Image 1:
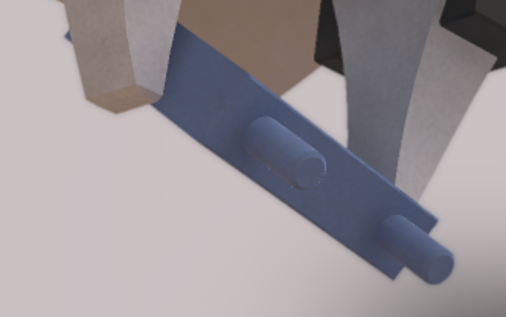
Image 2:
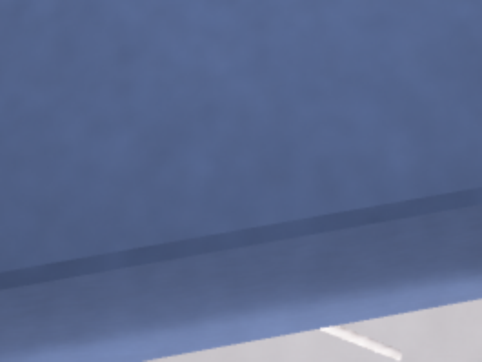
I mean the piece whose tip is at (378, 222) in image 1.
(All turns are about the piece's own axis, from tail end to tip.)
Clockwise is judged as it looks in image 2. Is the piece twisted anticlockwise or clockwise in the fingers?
anticlockwise
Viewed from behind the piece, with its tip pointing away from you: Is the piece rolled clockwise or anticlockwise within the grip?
anticlockwise
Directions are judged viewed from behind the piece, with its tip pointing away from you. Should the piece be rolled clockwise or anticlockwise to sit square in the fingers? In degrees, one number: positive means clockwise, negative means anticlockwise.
10
